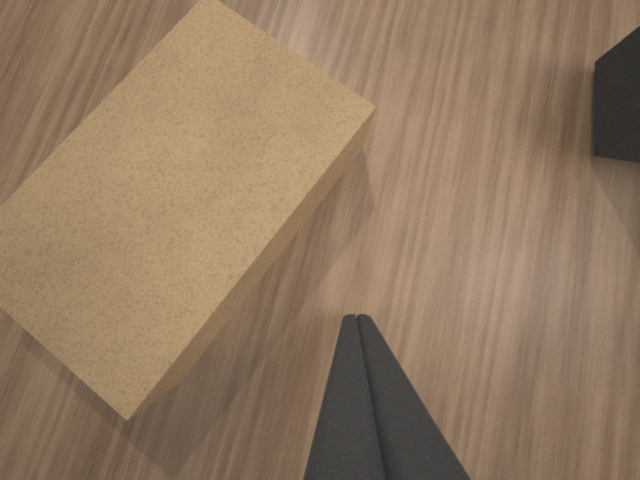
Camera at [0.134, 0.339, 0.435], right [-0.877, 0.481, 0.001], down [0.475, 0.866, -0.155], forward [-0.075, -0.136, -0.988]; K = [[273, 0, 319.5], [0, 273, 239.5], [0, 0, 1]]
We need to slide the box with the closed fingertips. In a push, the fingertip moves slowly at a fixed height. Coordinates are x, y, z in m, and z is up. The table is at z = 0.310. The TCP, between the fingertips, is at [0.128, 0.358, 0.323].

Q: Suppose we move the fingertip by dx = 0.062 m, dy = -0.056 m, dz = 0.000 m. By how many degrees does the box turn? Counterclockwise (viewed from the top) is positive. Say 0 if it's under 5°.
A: -25
